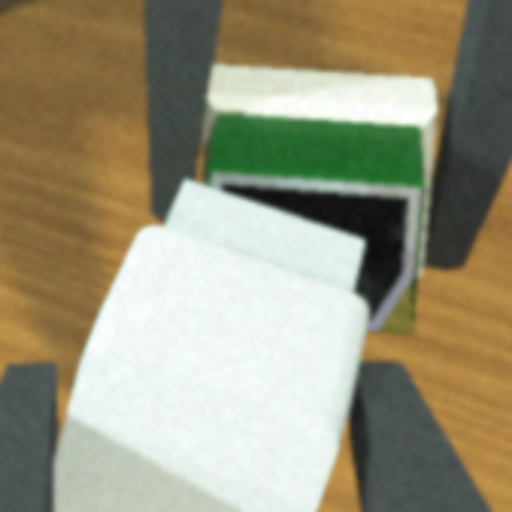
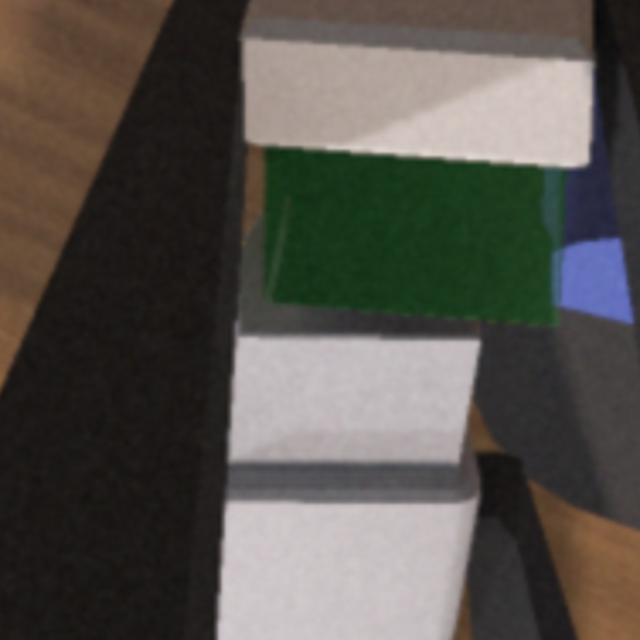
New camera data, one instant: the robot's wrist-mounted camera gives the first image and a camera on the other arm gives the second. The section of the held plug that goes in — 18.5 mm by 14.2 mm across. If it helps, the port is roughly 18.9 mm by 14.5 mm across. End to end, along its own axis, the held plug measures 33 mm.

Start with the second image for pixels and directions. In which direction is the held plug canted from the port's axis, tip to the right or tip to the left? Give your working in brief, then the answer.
Tip at (350, 269)
30 mm back along its center line: (306, 563)
If it were straight, that would be at (347, 580)
The difference has a component of 41.3 px to the left
At about 12.01 px/mm, that's 41.3 / 12.01 = 3.4 mm
Its tail end leans asin(3.4 / 30) = 7° that way, so its tip points to the right
Answer: right
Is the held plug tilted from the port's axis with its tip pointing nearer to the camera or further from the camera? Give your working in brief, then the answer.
Tip at (350, 269)
30 mm back along its center line: (306, 563)
If it were straight, that would be at (347, 580)
The difference has a component of 14.0 px further from the camera
At about 9.76 px/mm, that's 14.0 / 9.76 = 1.4 mm
Its tail end leans asin(1.4 / 30) = 3° that way, so its tip points nearer to the camera
Answer: nearer
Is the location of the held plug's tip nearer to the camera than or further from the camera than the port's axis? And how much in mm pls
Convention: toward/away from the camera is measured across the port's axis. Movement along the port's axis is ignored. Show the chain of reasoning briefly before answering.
The second image: tip at (350, 269), port at (419, 241)
The first image: tip at (256, 267), port at (311, 253)
Let g be the gap along the axis, d the offset away from the second image's camera, and s the offset to the right in the second image
s ≈ -5.4 mm
In the second image it looks 2.2 mm out along the axis: 0.8 g - 0.6 d - 0.01 s = 2.2
In the first image it looks 1.7 mm out along the axis: 0.48 g + 0.87 d + 0.08 s = 1.7
Solving: g = 3.2 mm, d = 0.7 mm
Answer: further, 0.7 mm
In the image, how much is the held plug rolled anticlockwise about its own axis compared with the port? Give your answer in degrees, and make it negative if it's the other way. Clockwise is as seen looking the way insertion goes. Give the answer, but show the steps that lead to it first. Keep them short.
Across its tip, its midline runs from (233, 267) to (464, 271)
Matched to the port, that would run from (235, 248) to (466, 290)
So it's rolled about 13° clockwise
Answer: -13
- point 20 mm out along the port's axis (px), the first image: (305, 360)
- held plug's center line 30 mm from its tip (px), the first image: (194, 448)
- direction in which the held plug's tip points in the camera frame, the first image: [0.25, -0.35, 0.90]
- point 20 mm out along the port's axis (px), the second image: (414, 455)
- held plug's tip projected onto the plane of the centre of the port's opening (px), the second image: (350, 234)
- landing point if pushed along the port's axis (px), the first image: (257, 251)
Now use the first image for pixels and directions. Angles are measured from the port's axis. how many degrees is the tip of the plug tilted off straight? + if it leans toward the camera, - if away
+2°
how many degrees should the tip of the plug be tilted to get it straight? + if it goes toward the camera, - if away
-2°
